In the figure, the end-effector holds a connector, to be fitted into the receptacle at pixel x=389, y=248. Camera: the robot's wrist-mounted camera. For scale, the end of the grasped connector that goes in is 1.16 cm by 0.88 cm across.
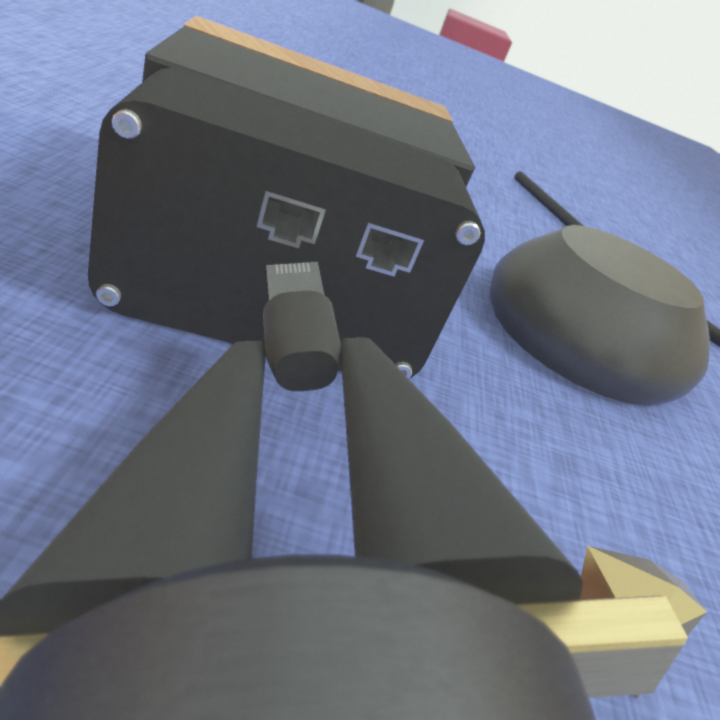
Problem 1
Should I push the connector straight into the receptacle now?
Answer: Not yet. Tilt the connector's rear end 8° to the left and 4° nearer to the camera, pivoting on its tip. Roll it 18° clockwise, as seen from its rear end. Shift the connector 23 mm to the right and 3 mm nearer to the camera. Then push it straight in.

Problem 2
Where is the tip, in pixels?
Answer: [292, 275]

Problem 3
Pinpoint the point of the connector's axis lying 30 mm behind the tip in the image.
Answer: [304, 359]

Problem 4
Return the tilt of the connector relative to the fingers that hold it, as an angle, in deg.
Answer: 7°

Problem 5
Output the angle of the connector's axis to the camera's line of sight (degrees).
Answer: 33°

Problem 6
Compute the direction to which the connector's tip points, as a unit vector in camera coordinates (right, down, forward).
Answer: [-0.16, -0.65, 0.74]

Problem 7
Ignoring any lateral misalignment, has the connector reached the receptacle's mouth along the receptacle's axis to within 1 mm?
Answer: no

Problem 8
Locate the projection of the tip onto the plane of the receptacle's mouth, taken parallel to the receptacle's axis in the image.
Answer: [295, 257]
